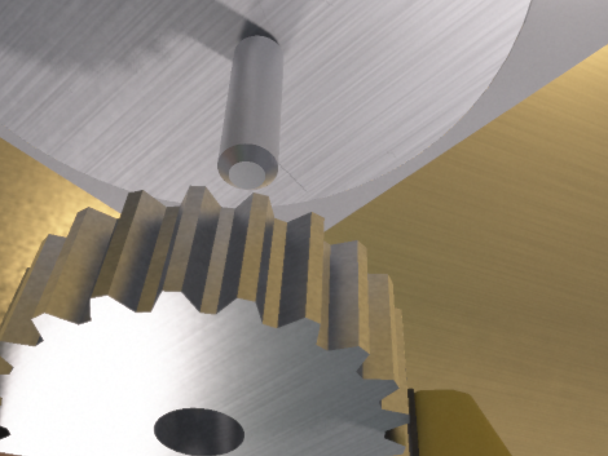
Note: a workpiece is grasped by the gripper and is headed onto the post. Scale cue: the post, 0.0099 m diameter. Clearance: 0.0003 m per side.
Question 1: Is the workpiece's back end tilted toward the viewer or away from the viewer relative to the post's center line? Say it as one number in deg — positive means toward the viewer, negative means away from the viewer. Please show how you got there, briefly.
If it were straight, the workpiece would be seen about 53° from end-on
It's seen about 52° from end-on
Its back end leans 53 - 52 = 1° toward the viewer, so its leading end points away from the viewer
=> 1
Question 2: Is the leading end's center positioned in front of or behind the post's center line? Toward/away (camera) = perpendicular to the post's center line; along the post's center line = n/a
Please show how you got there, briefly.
Leading end at (217, 327), post at (247, 175)
Gap along the axis ≈ 29.8 mm
Pushed straight on, it lands at (235, 181)
Its miss has a component of 7.0 px away from the viewer
Scale that way ≈ 4.67 px/mm
Offset = 7.0 / 4.67 = 1.5 mm
=> Behind
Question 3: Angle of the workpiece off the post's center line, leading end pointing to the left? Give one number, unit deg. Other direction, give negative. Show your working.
Leading end at (217, 327)
10 mm back along its center line: (206, 392)
If it were straight, that would be at (209, 393)
The difference has a component of 3.6 px to the left
At about 8.37 px/mm, that's 3.6 / 8.37 = 0.4 mm
Its back end leans asin(0.4 / 10) = 2° that way, so its leading end points to the right
=> -2
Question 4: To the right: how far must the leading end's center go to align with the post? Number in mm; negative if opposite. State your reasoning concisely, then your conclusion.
Leading end at (217, 327), post at (247, 175)
Gap along the axis ≈ 29.8 mm
Pushed straight on, it lands at (235, 181)
Its miss has a component of 11.4 px to the left
Scale that way ≈ 6.27 px/mm
Offset = 11.4 / 6.27 = 1.8 mm
=> 1.8
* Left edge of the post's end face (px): (228, 173)
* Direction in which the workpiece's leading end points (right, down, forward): [-0.02, -0.66, 0.75]
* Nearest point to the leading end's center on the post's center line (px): (232, 322)
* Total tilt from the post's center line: 3°
